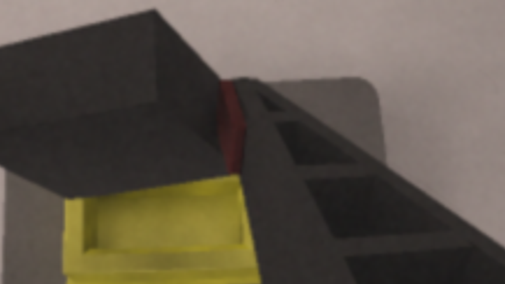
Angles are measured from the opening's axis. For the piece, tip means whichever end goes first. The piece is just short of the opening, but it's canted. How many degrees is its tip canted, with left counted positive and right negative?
-20°
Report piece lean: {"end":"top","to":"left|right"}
{"end":"top","to":"left"}
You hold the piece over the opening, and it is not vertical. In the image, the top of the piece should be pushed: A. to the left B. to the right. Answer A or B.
B
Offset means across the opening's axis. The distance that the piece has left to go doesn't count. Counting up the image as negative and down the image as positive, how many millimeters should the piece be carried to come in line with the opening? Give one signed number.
+2 mm
